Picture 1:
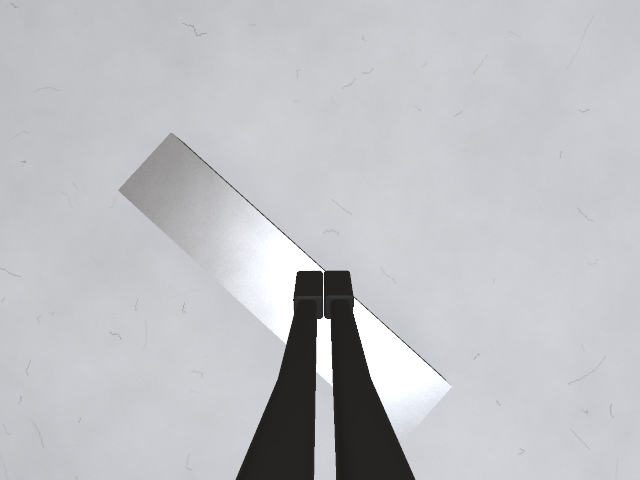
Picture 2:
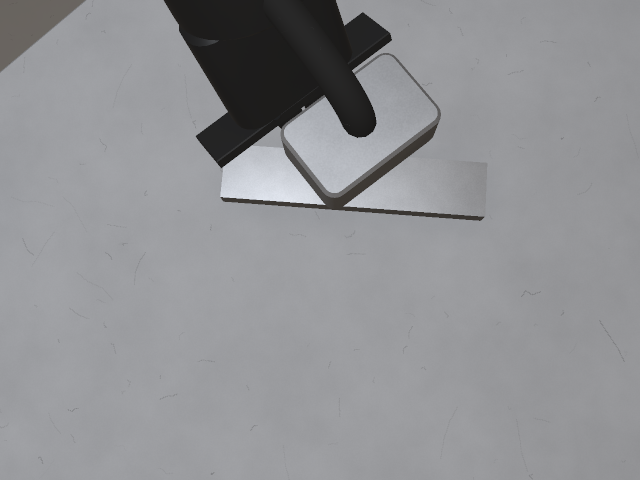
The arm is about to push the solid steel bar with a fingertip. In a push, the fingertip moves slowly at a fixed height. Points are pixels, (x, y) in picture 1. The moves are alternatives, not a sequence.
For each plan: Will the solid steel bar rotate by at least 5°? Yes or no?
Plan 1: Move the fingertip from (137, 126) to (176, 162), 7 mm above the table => No
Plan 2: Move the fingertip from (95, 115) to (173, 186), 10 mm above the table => No
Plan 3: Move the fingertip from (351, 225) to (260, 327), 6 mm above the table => Yes
